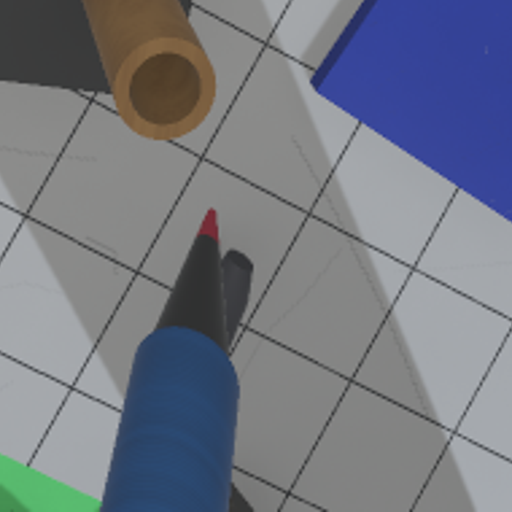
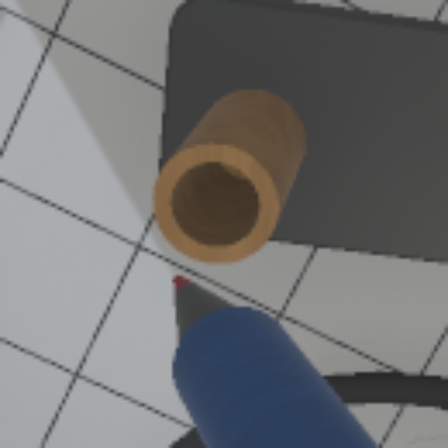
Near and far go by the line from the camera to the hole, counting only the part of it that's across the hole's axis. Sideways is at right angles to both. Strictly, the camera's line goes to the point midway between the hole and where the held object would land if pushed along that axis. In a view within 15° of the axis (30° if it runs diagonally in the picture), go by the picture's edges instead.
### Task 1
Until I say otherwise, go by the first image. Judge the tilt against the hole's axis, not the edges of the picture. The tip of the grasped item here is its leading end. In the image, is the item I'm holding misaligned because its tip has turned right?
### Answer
Yes

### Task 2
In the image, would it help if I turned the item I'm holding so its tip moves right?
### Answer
No

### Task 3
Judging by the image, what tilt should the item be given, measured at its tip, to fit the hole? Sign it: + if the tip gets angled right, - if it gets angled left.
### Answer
-20°
